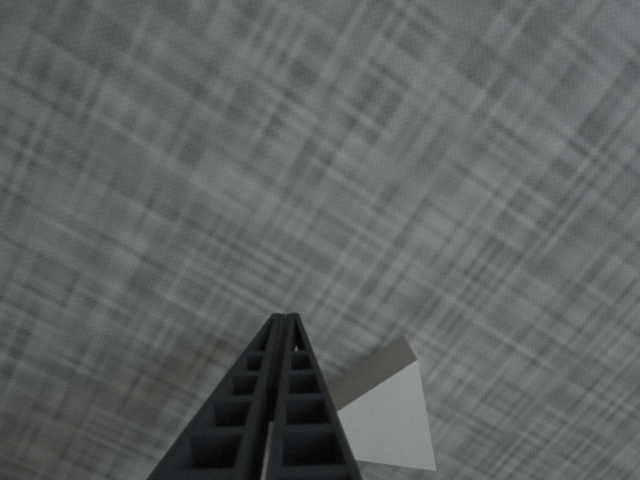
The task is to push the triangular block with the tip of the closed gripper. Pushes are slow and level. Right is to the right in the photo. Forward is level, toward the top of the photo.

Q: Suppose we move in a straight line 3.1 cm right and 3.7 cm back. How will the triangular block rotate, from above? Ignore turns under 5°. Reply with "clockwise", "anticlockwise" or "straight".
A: straight

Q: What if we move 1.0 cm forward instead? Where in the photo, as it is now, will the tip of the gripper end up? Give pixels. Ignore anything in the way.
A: (285, 301)
